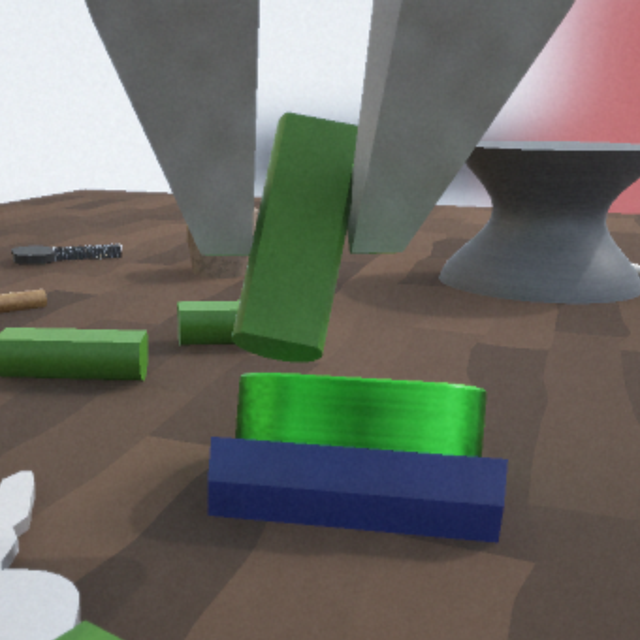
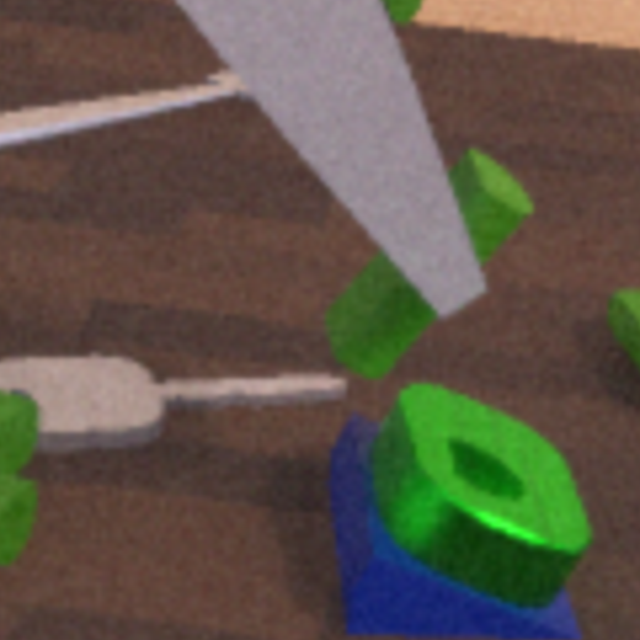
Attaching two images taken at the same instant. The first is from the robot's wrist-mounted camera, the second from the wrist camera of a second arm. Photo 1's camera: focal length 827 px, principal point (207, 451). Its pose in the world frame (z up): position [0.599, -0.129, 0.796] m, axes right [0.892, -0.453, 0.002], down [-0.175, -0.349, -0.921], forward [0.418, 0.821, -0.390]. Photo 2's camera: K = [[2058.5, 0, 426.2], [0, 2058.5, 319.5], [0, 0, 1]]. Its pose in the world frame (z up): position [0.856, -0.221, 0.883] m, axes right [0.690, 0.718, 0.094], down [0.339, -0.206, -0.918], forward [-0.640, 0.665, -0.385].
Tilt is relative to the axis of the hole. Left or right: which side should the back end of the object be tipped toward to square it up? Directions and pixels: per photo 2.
Left
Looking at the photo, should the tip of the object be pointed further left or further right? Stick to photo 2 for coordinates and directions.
It should be pointed further right.
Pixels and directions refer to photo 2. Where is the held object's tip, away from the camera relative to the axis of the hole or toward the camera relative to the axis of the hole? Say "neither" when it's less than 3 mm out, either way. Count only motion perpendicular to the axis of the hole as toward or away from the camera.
Away
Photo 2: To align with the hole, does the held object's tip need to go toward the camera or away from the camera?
Toward
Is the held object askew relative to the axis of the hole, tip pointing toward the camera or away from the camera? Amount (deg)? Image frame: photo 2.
Away, 2°
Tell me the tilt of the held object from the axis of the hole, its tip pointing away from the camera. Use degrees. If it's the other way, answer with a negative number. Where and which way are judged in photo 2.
2
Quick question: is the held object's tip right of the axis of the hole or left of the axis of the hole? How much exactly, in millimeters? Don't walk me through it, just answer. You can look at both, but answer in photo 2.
Left, 24.8 mm
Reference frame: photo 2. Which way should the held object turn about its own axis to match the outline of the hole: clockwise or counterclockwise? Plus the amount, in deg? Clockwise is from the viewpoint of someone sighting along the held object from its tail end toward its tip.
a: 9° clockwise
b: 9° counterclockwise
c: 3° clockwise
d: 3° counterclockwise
a
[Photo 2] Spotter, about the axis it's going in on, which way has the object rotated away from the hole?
Counterclockwise
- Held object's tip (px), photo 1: (276, 347)
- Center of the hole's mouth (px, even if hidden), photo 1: (390, 385)
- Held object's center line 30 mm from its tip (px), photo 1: (316, 153)
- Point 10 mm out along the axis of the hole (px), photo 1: (394, 323)
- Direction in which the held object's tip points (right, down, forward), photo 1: [-0.21, 0.97, -0.15]
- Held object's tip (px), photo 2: (348, 346)
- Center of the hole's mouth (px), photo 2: (479, 468)
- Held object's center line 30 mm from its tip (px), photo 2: (480, 197)
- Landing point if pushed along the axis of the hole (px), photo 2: (340, 361)
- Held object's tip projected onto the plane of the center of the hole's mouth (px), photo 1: (275, 366)
